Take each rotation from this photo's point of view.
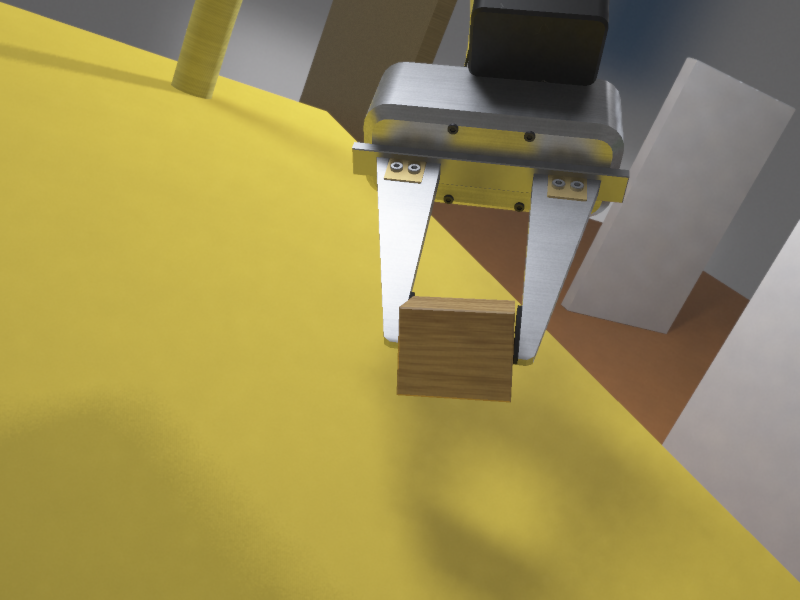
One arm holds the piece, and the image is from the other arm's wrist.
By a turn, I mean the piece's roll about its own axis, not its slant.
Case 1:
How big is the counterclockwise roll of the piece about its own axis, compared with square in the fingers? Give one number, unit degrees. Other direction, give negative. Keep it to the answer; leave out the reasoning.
4.7
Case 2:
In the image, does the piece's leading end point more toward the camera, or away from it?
Toward
